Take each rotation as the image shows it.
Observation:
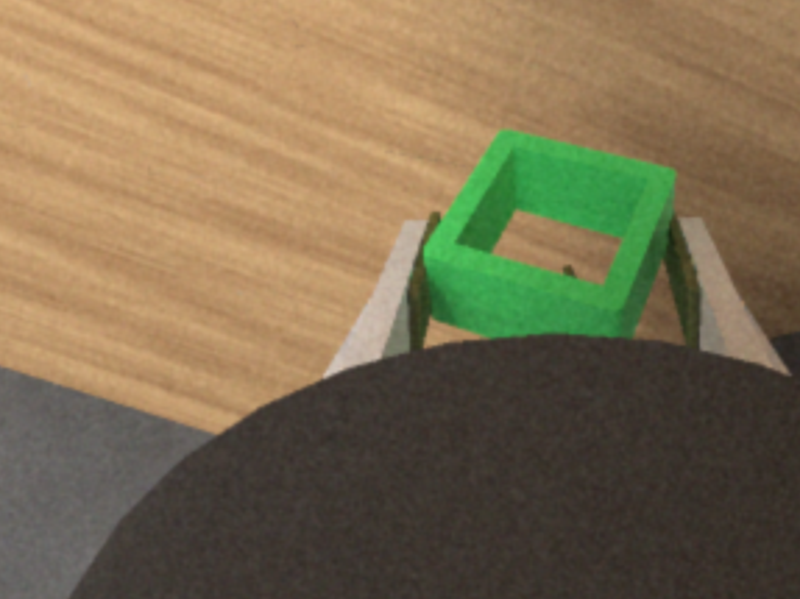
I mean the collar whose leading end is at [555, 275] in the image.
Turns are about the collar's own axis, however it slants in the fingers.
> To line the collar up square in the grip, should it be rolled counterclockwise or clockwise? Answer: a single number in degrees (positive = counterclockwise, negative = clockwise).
21.1
